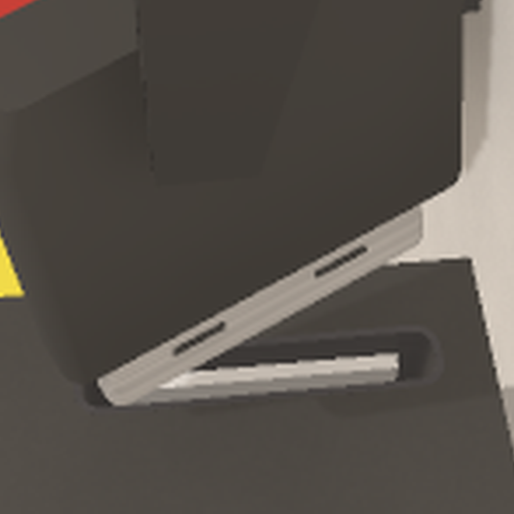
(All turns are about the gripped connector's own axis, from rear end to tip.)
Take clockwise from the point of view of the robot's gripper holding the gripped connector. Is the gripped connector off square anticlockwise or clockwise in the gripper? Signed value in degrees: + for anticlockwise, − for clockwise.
22
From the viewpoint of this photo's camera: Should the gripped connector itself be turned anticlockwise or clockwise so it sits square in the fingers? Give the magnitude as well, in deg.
22° clockwise
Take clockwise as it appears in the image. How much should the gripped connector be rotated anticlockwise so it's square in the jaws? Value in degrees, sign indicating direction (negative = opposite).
-22
